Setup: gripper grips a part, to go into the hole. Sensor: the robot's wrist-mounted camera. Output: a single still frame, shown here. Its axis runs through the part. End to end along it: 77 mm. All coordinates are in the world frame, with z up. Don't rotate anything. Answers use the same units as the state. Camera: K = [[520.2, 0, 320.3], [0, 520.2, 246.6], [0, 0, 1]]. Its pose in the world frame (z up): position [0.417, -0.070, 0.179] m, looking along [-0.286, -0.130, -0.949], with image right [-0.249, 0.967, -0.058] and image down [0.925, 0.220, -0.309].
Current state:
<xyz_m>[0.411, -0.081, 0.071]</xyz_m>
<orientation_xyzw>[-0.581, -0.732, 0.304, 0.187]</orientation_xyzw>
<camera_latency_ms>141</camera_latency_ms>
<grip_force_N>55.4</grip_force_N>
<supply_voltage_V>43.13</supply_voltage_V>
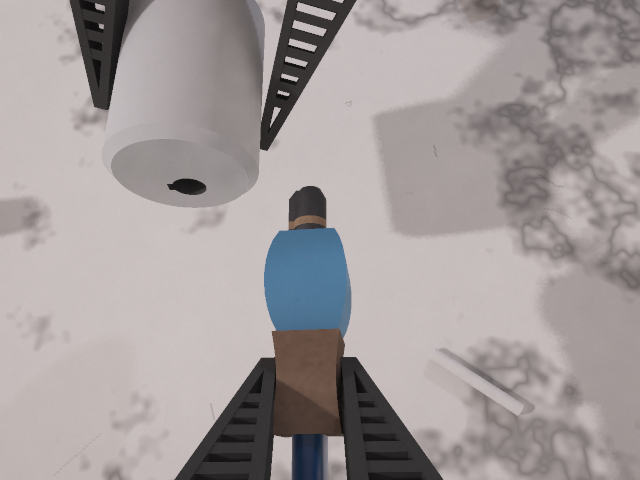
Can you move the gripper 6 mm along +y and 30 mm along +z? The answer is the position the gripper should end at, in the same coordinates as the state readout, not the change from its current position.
[0.411, -0.075, 0.101]
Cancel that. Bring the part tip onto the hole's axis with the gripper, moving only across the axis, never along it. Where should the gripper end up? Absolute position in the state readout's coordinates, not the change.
[0.419, -0.110, 0.065]
